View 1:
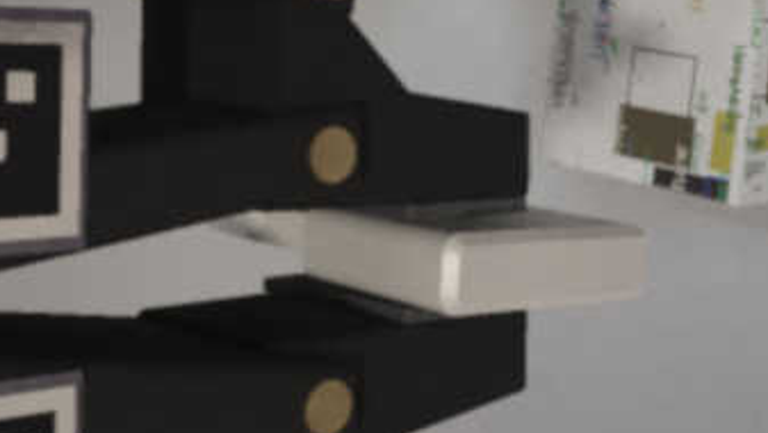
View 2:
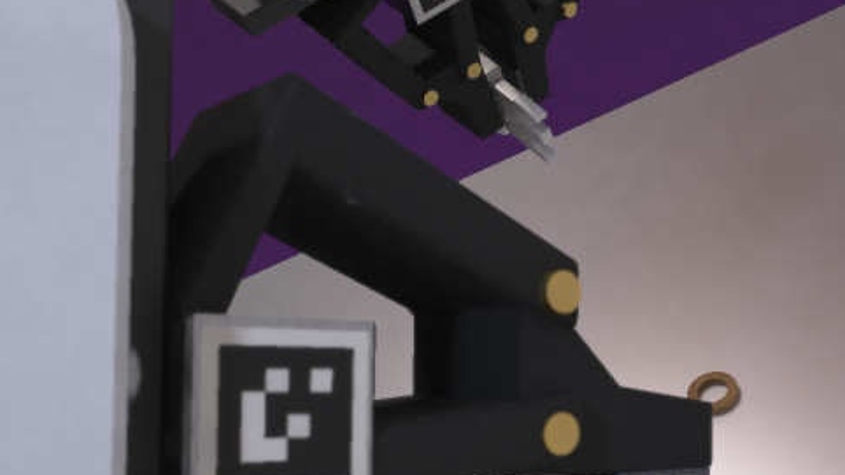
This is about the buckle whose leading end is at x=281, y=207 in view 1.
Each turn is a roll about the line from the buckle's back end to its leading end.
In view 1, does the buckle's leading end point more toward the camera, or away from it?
away
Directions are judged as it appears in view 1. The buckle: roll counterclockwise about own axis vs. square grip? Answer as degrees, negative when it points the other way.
-2
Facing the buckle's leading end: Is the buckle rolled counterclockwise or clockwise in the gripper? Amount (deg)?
2° counterclockwise
